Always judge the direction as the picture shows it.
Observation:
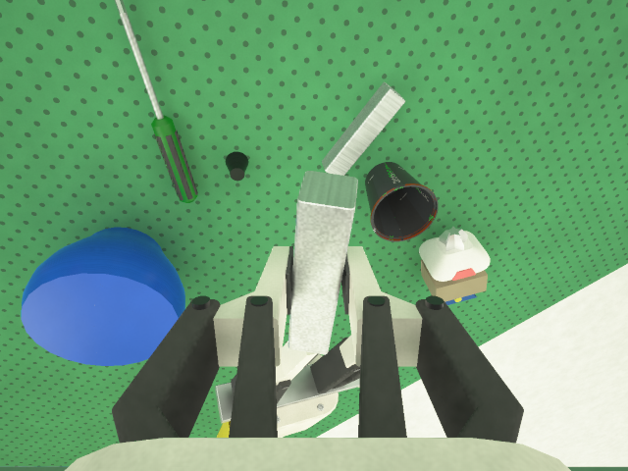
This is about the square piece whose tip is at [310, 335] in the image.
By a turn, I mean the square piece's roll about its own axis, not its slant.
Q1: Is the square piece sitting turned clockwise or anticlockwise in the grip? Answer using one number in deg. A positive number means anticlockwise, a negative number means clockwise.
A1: -8
